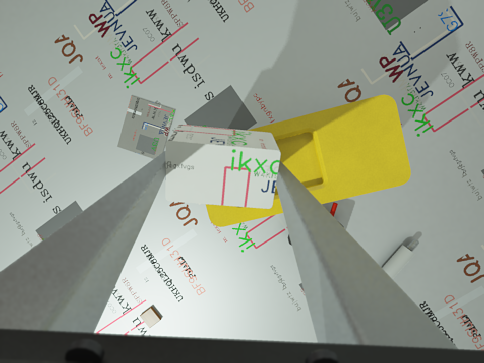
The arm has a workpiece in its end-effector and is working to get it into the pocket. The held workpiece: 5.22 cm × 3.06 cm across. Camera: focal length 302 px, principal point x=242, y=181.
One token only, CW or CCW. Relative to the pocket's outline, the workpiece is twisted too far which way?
CW

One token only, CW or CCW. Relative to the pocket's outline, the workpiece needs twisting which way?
CCW

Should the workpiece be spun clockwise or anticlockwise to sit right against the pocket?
anticlockwise

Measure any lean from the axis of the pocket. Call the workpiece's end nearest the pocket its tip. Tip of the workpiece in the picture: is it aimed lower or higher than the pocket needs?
higher

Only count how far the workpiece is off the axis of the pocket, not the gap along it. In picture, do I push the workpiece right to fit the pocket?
Yes

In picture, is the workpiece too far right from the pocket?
No

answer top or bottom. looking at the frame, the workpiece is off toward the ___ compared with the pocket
top

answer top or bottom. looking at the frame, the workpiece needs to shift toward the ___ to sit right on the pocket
bottom

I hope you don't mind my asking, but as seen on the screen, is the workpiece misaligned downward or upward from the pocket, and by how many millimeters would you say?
Upward, 7.9 mm

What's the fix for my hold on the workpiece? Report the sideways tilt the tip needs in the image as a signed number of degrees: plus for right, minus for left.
6°

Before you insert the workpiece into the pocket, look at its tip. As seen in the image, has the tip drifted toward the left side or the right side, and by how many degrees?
The left side, 6 degrees

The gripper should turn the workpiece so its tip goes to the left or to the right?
So the tip goes to the right.
